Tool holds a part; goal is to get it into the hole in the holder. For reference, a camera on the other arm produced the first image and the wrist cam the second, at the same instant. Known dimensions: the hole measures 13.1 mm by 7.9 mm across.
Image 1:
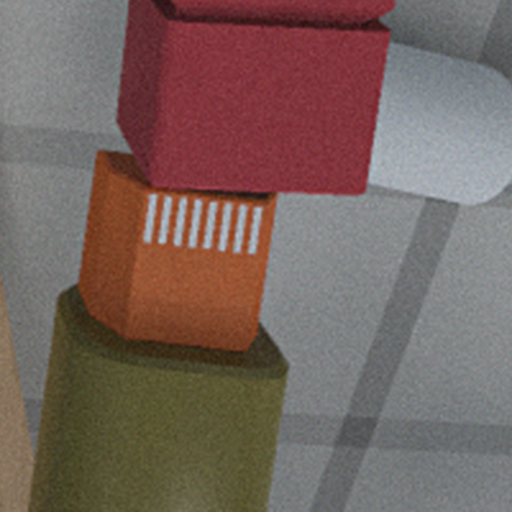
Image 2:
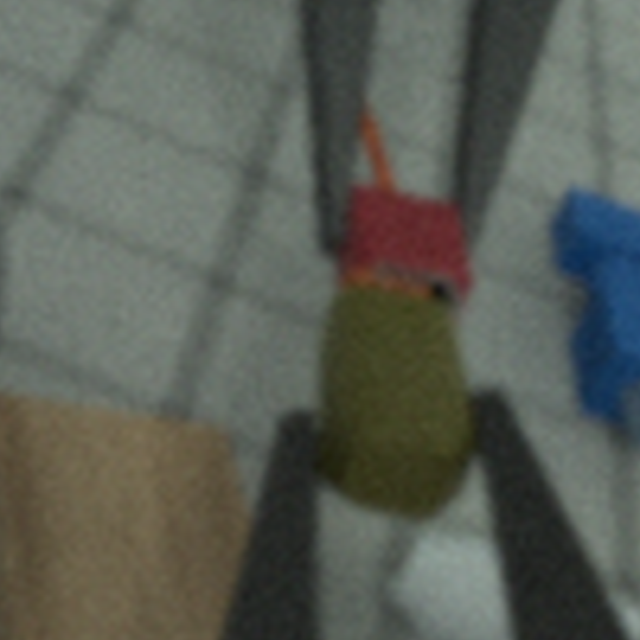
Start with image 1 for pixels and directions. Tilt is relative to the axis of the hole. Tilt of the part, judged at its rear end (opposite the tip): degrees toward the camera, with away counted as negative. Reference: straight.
8.2°
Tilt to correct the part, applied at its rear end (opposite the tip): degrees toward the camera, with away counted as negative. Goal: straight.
-8.2°
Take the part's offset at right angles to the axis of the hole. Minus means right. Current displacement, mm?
3 mm
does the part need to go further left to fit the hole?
no
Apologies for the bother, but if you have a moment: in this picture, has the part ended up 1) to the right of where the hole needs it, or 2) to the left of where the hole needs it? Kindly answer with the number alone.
2
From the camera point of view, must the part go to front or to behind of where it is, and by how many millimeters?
To behind, 1 mm
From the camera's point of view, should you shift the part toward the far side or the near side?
The far side
